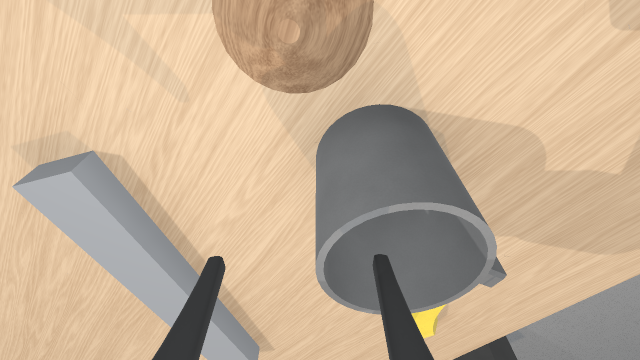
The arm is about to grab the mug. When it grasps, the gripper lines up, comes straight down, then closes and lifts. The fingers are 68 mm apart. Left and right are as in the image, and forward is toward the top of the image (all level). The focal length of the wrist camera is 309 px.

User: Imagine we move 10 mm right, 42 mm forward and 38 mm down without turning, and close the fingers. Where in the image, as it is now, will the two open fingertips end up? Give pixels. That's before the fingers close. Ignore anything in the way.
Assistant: (247, 139) and (391, 137)

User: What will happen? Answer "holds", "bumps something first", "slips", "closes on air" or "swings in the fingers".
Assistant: bumps something first
